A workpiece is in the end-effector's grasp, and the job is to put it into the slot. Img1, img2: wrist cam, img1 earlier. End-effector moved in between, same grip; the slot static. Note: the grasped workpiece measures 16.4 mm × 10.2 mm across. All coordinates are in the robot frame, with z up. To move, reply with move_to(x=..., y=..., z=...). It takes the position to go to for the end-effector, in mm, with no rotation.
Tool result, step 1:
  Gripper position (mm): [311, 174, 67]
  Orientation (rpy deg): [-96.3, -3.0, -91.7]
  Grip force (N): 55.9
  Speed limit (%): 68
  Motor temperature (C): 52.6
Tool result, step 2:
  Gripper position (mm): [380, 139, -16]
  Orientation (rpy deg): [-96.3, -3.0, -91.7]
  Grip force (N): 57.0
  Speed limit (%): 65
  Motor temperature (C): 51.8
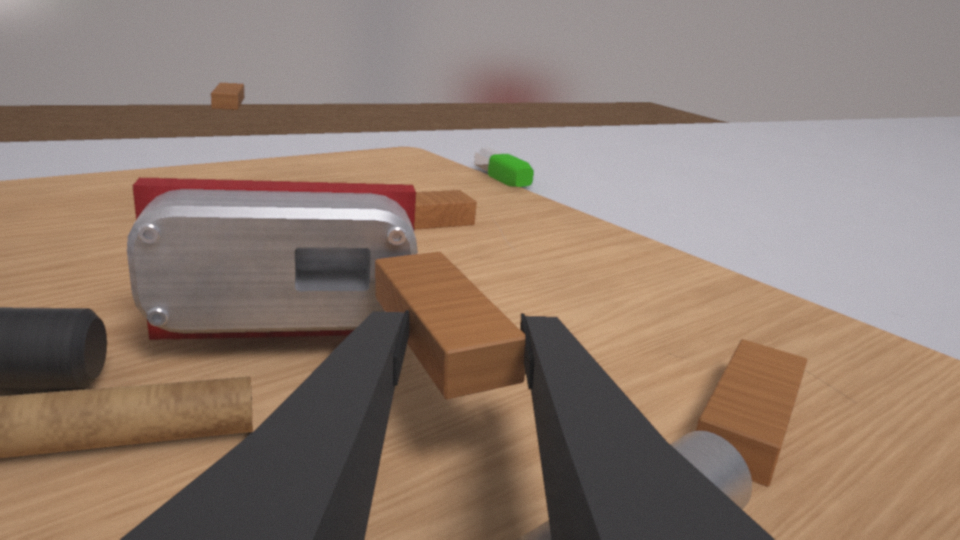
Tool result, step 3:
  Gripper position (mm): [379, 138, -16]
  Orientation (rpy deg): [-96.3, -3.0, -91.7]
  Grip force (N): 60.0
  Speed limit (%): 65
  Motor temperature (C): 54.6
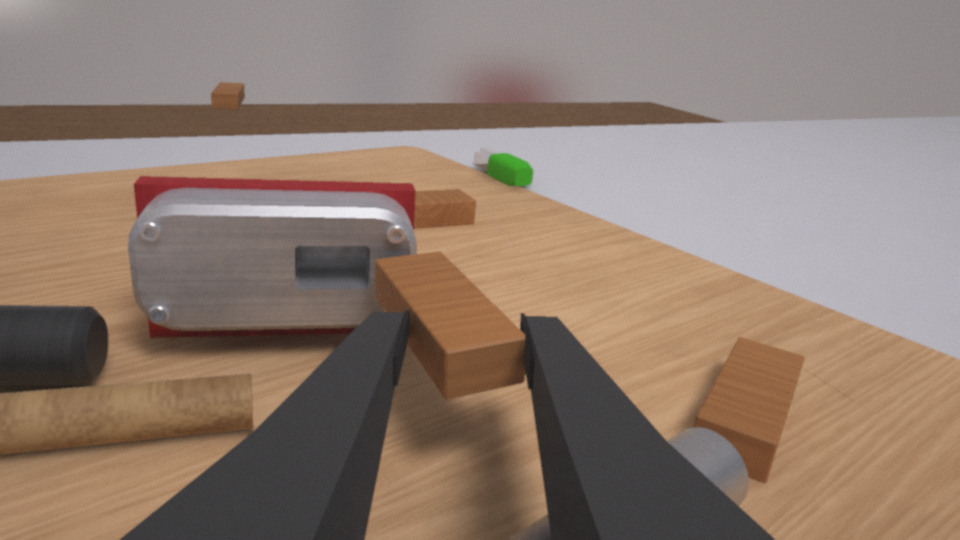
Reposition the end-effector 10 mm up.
move_to(x=379, y=138, z=-6)
